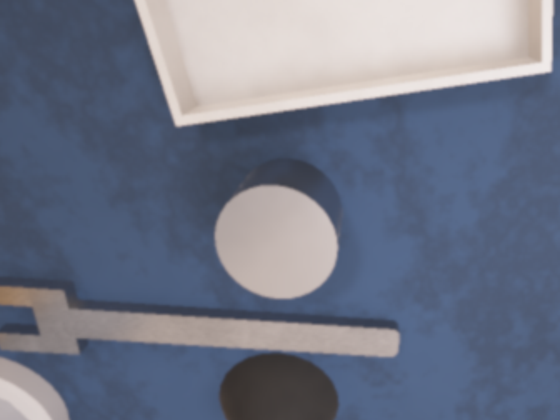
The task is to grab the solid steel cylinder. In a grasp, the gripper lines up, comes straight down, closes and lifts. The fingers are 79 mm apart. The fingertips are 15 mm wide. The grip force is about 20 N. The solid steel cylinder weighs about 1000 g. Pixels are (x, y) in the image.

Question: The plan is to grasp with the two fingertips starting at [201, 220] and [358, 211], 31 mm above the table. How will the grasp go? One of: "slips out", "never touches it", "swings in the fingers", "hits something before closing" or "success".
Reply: success
